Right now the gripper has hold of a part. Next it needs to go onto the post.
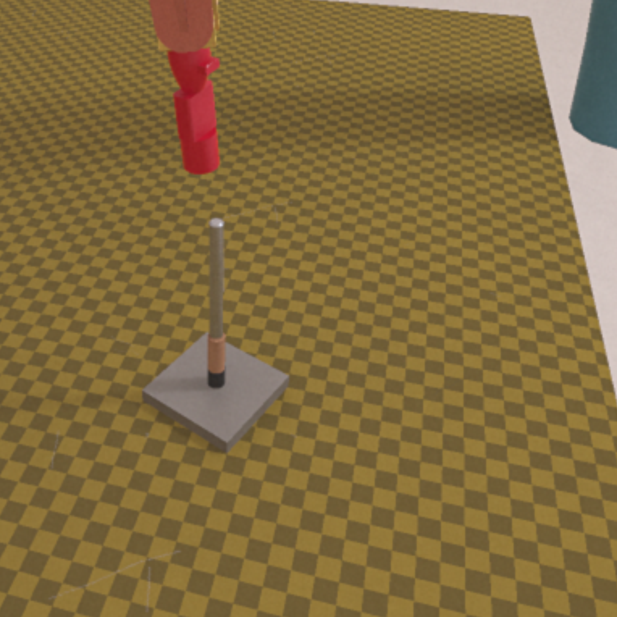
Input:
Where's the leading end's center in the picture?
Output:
(201, 164)
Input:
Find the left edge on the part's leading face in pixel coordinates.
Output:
(183, 165)
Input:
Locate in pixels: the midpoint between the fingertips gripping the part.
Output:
(190, 39)
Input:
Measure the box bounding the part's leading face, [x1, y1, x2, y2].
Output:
[183, 153, 219, 175]
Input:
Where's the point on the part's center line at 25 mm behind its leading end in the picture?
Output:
(195, 114)
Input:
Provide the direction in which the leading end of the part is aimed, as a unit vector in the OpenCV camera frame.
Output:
[0.09, 0.83, 0.55]
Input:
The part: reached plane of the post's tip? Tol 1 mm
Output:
No
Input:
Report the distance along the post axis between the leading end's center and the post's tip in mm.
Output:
23.3 mm
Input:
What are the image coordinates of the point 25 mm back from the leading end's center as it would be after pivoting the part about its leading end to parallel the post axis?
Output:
(201, 111)
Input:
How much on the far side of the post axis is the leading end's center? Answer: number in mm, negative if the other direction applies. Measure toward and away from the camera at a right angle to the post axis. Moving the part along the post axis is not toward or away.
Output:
8.9
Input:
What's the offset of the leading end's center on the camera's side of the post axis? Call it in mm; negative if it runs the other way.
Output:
-8.9
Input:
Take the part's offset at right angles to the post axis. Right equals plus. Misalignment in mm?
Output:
-6.2 mm
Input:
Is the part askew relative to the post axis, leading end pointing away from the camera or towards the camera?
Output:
Away
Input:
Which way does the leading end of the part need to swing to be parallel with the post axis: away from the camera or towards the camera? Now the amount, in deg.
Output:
4° towards
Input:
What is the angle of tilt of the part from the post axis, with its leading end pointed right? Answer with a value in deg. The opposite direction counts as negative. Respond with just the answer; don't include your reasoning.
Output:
5
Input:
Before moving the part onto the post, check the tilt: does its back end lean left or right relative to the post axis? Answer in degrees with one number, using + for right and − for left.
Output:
-5
